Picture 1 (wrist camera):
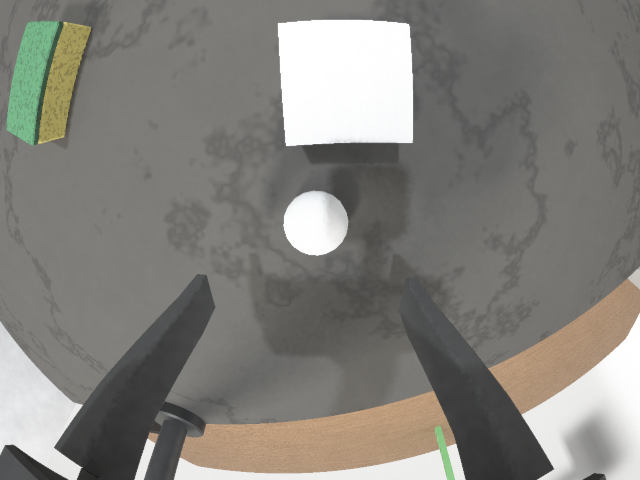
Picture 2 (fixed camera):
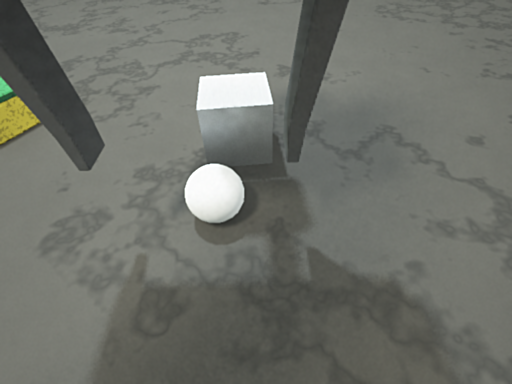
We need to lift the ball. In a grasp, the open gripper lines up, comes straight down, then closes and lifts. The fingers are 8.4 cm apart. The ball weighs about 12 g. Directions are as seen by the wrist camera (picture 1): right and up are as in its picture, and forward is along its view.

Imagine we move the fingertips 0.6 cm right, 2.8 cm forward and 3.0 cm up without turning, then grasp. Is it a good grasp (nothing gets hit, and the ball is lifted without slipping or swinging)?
Yes.

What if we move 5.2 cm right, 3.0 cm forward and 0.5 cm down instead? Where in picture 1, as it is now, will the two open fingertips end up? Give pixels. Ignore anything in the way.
(326, 292) and (465, 288)

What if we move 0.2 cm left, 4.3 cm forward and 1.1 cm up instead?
(236, 259) and (377, 261)

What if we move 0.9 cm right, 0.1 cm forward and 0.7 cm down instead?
(232, 308) and (419, 308)

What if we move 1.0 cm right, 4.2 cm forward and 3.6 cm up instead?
(255, 218) and (396, 220)

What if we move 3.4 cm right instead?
(286, 295) and (467, 291)

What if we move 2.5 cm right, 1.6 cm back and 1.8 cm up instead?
(256, 254) and (472, 255)

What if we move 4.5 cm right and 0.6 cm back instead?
(312, 299) and (493, 291)
